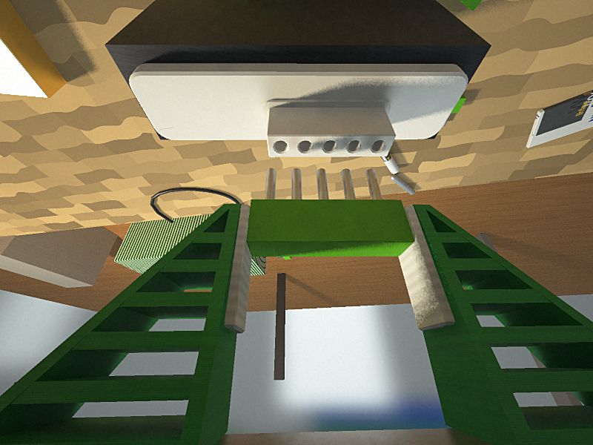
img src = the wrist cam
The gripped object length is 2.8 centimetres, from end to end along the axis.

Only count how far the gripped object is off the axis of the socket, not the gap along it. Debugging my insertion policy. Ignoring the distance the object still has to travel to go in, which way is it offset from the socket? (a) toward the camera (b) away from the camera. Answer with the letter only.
b
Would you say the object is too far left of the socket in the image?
Yes
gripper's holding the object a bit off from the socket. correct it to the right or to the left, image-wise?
to the right
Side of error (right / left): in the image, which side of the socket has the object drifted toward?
Left
